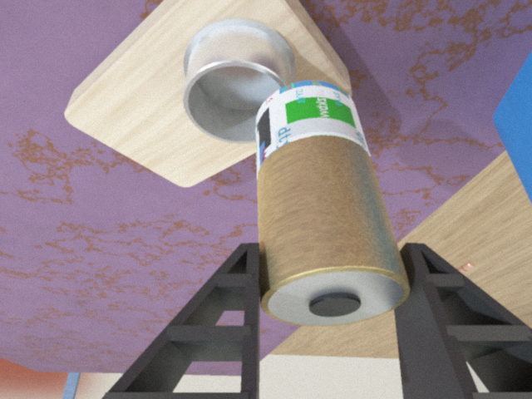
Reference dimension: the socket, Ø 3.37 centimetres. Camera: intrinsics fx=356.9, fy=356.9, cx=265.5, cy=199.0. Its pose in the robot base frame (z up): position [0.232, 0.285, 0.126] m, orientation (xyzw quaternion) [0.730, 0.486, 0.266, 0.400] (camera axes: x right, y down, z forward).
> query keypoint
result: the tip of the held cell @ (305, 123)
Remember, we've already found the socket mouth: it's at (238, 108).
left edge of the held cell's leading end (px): (255, 125)
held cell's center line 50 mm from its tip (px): (327, 258)
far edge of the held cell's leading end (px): (302, 159)
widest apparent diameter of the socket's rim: 100 px
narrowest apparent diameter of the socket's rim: 74 px
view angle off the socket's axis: 43°
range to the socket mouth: 12.6 cm
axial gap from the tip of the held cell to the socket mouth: 8 mm
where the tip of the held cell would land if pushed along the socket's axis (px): (304, 107)
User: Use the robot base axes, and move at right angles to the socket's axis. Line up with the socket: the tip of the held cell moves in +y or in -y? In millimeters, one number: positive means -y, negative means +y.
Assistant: 21
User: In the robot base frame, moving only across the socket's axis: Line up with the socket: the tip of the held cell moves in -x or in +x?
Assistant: -x
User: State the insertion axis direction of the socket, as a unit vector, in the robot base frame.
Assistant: [0.00, 0.00, -1.00]
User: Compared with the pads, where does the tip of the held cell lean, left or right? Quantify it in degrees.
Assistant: left, 2°
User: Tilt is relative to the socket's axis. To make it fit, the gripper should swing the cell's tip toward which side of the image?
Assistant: Right
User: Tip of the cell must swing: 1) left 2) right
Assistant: 2
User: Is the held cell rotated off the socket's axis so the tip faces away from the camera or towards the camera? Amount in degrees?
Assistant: away, 6°
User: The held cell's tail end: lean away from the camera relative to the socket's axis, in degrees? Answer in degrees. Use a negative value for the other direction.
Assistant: -6
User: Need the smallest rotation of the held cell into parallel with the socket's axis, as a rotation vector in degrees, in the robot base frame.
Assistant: [4, 4, 0]
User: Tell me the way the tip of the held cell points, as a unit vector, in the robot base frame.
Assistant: [0.08, -0.07, -0.99]
